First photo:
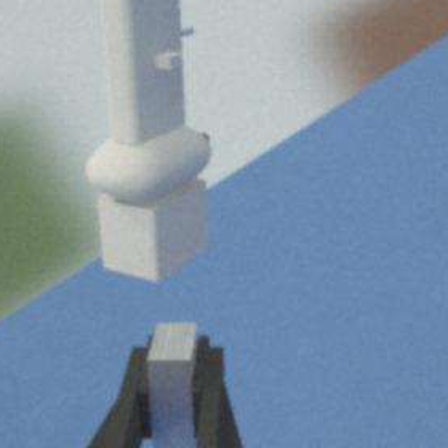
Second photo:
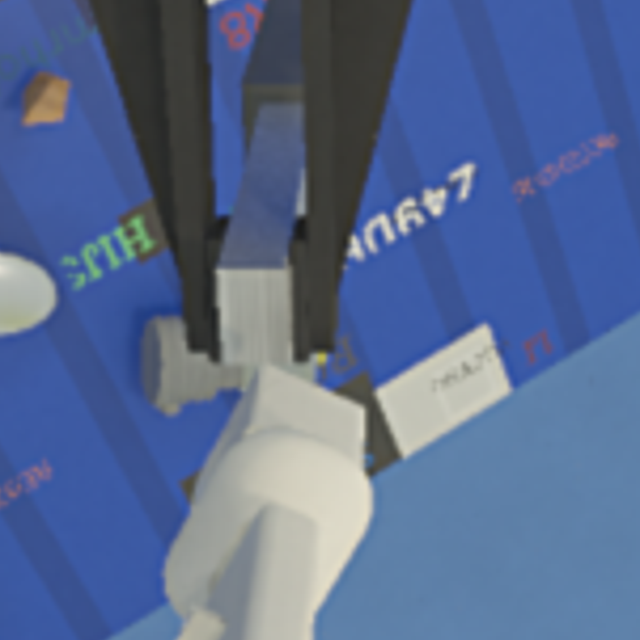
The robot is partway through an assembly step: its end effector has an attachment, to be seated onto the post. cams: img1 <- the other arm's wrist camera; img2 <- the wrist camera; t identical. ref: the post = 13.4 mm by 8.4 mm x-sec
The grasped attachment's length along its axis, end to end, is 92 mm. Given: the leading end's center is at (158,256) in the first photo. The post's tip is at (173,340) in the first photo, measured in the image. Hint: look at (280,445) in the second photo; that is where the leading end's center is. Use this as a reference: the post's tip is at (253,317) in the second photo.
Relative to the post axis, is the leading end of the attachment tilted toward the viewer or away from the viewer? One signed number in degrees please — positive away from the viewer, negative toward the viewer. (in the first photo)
0
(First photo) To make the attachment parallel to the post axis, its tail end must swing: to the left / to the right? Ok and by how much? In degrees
0°
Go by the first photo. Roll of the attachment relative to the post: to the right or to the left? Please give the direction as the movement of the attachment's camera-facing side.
Left
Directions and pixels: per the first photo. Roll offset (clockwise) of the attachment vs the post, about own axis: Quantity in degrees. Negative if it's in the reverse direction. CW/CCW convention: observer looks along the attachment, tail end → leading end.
28
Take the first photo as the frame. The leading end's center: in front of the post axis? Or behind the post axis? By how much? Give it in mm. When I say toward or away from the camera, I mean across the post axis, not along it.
Behind, 11.4 mm
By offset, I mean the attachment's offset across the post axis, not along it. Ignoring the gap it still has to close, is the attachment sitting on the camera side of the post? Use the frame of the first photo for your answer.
No
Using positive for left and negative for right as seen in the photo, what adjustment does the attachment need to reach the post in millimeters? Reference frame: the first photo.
-2.2 mm
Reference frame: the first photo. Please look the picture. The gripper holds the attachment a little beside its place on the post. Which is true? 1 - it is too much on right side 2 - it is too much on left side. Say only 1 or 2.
2
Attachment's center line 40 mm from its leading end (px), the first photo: (146,71)
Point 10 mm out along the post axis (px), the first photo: (171,297)
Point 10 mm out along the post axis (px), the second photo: (245,352)
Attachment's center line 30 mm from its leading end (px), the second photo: (260,581)
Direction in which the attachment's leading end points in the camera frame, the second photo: [-0.01, -0.48, 0.88]
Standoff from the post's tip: 13.7 mm
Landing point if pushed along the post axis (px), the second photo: (289,393)
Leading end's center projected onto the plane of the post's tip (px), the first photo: (161,313)
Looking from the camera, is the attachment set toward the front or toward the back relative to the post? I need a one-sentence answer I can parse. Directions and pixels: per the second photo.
It is set toward the back.
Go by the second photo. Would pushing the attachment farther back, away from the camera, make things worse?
Yes
